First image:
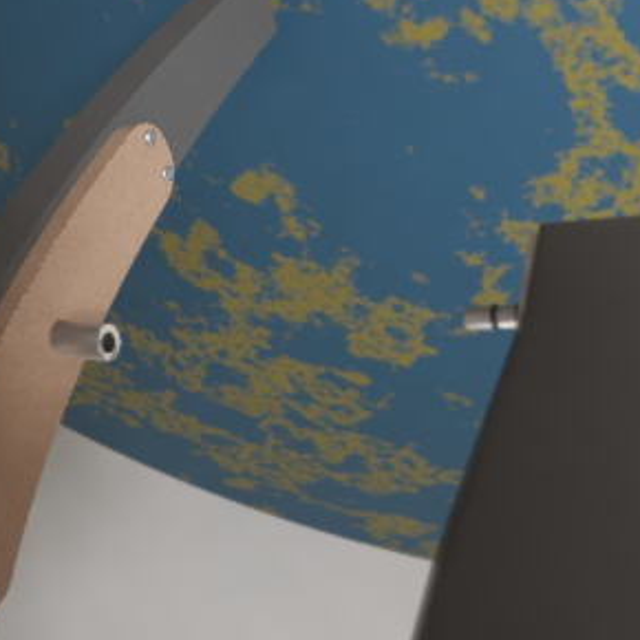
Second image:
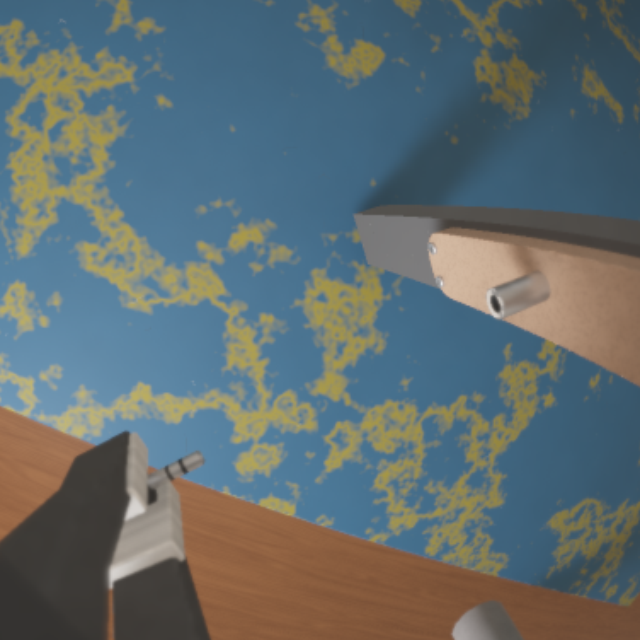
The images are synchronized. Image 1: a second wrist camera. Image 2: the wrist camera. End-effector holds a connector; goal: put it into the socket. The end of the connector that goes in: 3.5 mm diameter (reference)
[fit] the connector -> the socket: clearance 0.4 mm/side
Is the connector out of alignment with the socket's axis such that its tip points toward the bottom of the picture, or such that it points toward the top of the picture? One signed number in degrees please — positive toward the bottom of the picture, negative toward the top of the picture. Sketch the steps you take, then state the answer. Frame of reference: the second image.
Tip at (202, 456)
10 mm back along its center line: (163, 476)
If it were straight, that would be at (160, 469)
The difference has a component of 7.5 px toward the bottom of the picture
At about 4.45 px/mm, that's 7.5 / 4.45 = 1.7 mm
Its rear end leans asin(1.7 / 10) = 10° that way, so its tip points toward the top of the picture
So: -10
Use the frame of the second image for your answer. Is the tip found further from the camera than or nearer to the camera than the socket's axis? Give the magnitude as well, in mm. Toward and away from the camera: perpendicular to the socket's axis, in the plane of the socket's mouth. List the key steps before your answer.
The second image: tip at (202, 456), socket at (495, 303)
The first image: tip at (465, 318), socket at (108, 342)
Let g be the gap along the axis, d the offset away from the second image's camera, and s the offset downward in the second image
s ≈ 9.4 mm
In the second image it looks 65.7 mm out along the axis: 0.85 g + 0.52 d - 0.03 s = 65.7
In the first image it looks -5.7 mm across the axis (down is positive): -0.99 d - 0.12 s = -5.7
Solving: g = 74.8 mm, d = 4.6 mm
So: Further, 4.6 mm
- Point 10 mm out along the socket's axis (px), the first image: (144, 345)
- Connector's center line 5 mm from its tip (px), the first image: (499, 317)
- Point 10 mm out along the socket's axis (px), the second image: (461, 317)
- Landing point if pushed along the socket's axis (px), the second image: (500, 346)
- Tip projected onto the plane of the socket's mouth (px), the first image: (80, 307)
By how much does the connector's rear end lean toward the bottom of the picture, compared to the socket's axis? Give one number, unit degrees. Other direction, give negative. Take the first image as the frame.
-2
